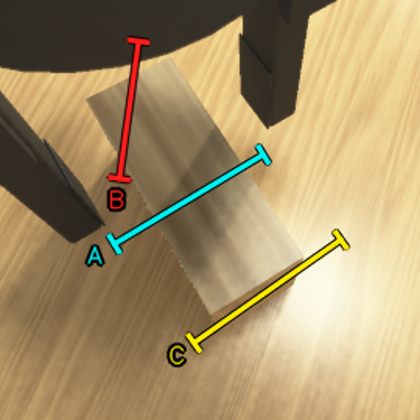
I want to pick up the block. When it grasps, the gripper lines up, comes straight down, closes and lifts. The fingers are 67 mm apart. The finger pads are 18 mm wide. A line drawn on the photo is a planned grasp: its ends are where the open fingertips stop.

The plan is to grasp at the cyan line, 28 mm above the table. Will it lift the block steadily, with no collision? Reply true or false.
true
